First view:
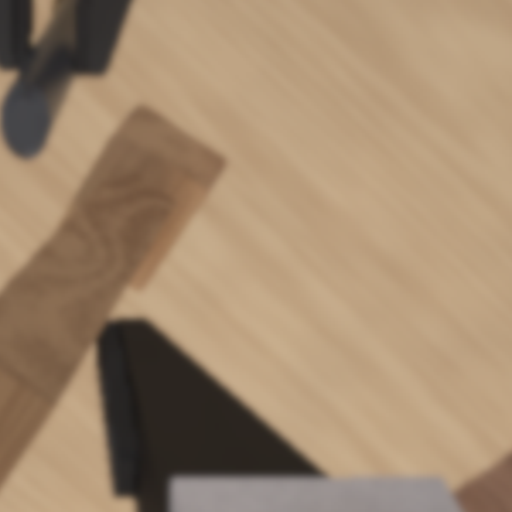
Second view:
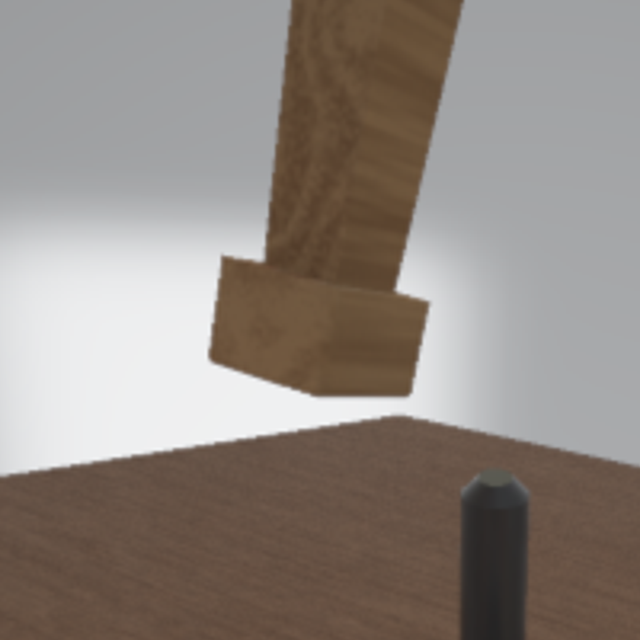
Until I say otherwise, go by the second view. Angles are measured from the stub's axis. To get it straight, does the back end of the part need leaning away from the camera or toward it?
Toward the camera
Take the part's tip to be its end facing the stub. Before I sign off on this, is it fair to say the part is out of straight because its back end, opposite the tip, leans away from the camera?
Yes
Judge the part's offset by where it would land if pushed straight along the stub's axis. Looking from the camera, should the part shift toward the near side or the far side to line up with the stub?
Near side
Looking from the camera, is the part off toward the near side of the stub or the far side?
Far side
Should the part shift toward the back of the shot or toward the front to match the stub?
Toward the front
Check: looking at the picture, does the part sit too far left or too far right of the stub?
Too far left
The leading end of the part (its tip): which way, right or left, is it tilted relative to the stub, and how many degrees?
Left, 12.5°
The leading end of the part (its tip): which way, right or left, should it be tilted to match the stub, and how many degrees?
Right, 12.5°
